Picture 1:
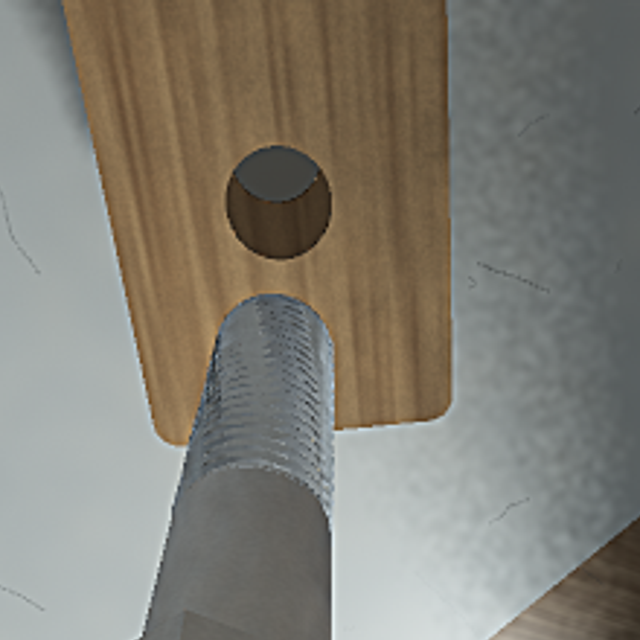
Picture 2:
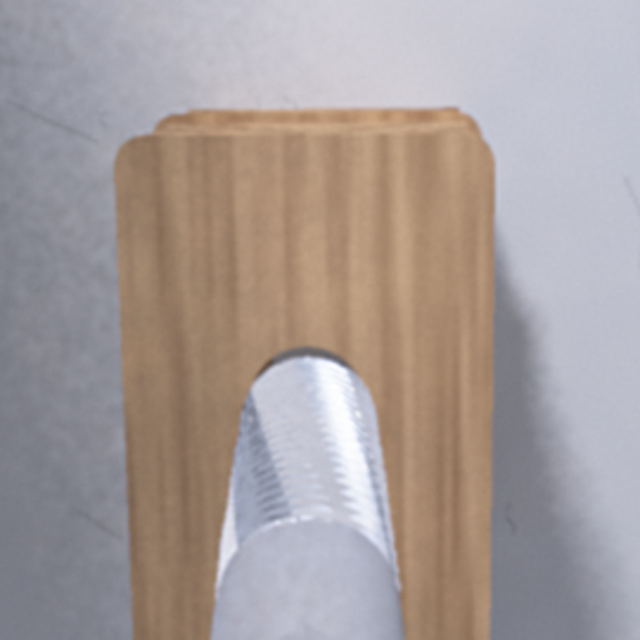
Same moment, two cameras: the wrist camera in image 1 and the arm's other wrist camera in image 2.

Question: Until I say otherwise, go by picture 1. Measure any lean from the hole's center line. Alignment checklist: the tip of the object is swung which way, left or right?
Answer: right
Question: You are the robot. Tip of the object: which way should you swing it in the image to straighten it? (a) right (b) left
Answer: b
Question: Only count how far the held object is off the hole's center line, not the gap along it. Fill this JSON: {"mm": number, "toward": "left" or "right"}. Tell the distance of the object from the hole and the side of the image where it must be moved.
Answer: {"mm": 2, "toward": "right"}
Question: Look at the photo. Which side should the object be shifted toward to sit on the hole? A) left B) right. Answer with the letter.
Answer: B
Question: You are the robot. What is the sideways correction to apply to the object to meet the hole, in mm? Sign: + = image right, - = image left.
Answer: +2 mm
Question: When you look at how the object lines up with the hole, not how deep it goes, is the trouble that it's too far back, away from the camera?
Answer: Yes
